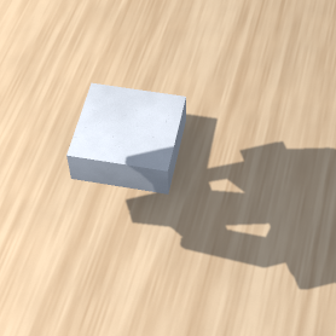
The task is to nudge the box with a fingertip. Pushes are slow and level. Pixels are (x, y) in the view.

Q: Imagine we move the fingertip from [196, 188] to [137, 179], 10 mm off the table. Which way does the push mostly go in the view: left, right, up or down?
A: left

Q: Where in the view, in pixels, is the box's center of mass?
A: [129, 137]

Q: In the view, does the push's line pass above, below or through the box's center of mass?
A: Below it

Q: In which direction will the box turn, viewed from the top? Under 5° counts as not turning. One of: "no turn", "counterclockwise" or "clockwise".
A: clockwise
